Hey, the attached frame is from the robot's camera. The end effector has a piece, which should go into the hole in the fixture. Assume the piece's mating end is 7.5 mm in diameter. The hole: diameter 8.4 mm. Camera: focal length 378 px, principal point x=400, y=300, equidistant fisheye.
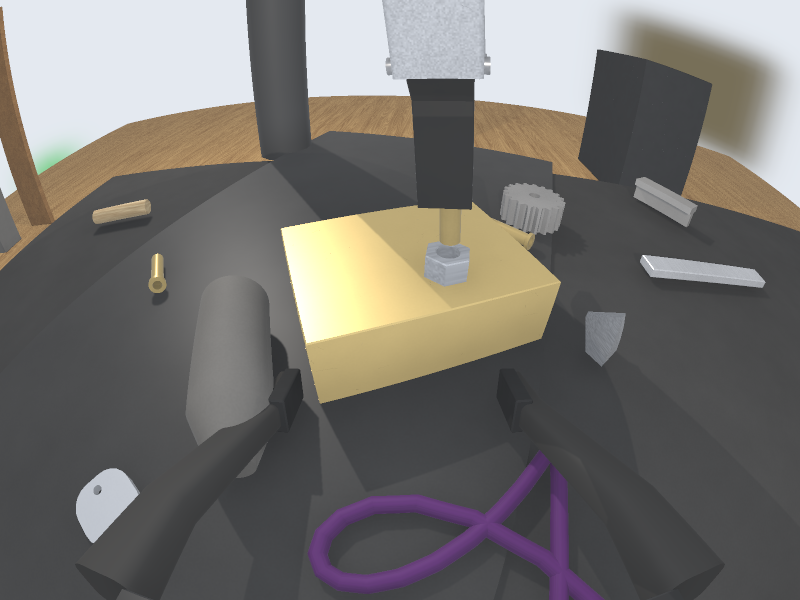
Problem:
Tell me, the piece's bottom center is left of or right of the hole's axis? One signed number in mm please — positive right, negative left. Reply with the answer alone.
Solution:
+0.2
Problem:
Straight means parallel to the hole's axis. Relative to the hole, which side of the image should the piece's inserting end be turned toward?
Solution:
Left
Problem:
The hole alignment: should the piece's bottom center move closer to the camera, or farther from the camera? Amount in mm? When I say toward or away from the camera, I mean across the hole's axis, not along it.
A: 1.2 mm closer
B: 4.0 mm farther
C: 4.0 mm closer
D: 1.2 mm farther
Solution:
C
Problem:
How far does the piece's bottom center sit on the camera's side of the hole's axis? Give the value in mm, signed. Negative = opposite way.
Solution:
-4.0
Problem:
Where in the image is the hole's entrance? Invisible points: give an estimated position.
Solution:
x=448, y=251
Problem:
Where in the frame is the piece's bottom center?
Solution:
x=450, y=240
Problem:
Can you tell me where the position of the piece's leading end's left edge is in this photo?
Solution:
x=439, y=239
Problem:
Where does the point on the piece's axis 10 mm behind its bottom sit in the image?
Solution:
x=450, y=215
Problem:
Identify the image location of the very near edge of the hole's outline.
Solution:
x=447, y=257
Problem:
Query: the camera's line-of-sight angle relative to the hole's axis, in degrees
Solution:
58
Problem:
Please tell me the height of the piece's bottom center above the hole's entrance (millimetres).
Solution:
2.3
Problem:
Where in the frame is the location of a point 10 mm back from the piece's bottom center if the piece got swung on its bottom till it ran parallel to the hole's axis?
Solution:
x=452, y=215
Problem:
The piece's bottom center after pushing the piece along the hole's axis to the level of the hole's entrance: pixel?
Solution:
x=449, y=245
